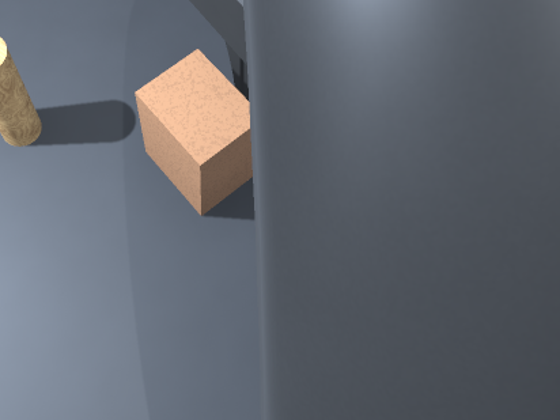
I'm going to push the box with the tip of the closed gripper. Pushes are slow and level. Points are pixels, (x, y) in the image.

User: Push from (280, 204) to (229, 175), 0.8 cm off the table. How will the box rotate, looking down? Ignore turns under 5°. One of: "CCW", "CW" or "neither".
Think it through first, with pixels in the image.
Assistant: In the image, it goes mostly left.
The center of mass is at (199, 136). Projected to the push's height, it's at (200, 158).
The push's line passes through the center of mass.
Pushing left, through the center of mass, slides it with almost no turn.
Answer: neither
